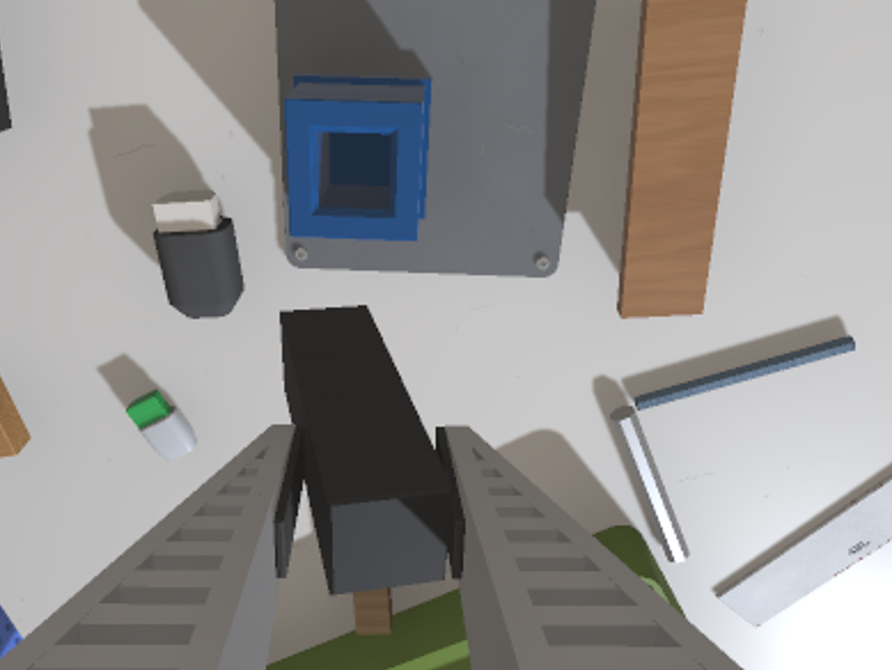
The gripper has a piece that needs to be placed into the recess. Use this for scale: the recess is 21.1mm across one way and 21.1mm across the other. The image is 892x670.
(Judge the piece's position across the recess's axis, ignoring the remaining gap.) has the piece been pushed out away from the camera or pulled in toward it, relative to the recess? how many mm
pushed out away from the camera, 19.6 mm

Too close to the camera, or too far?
Too far.

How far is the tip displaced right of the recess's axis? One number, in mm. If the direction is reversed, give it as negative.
6.6

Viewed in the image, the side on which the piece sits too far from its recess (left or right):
Right

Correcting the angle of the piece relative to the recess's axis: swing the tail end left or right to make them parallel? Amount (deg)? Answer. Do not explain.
15.2° left

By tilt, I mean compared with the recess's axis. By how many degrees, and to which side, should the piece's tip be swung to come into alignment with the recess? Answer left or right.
15.2 degrees, right

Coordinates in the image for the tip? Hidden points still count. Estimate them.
x=324, y=346

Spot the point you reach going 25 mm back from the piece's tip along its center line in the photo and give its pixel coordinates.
x=343, y=403

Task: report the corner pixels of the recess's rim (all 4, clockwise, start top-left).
x=315, y=132, x=390, y=135, x=388, y=211, x=317, y=208

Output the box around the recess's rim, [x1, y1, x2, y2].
[315, 132, 390, 211]

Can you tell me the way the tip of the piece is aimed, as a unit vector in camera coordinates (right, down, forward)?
[-0.20, -0.56, 0.80]

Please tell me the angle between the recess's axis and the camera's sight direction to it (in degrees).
13.7
